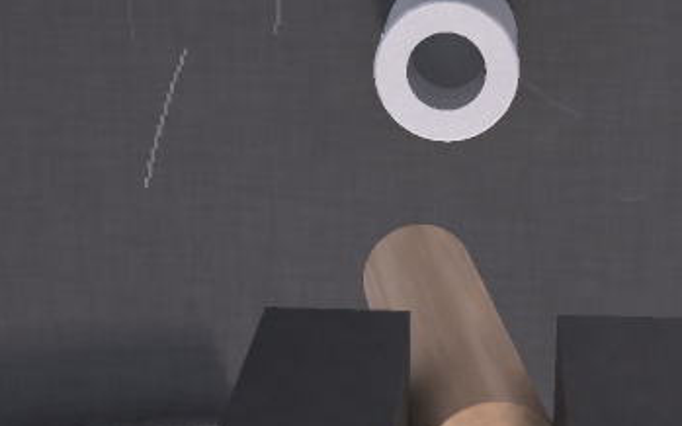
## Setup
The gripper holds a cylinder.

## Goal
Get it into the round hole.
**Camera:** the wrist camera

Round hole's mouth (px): (446, 71)
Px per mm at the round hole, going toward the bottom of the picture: 6.6
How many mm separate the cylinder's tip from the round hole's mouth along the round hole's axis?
Unclear when looking along the axis: probably 66 to 94 mm. A look from the side would help.
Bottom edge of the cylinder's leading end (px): (419, 329)
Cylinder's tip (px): (418, 277)
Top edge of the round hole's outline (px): (446, 32)
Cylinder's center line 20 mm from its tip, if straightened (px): (408, 346)
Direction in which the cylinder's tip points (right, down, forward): [-0.16, -0.26, 0.95]
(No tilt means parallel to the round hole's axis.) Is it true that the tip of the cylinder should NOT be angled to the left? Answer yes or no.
yes
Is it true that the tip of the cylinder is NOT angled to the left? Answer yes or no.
no
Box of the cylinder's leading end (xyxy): [363, 224, 472, 329]
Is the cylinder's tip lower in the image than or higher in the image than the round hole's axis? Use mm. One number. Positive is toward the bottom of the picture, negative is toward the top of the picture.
+4
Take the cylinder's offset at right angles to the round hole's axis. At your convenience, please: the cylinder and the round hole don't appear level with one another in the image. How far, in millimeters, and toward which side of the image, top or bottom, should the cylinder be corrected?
Toward the top, 4 mm
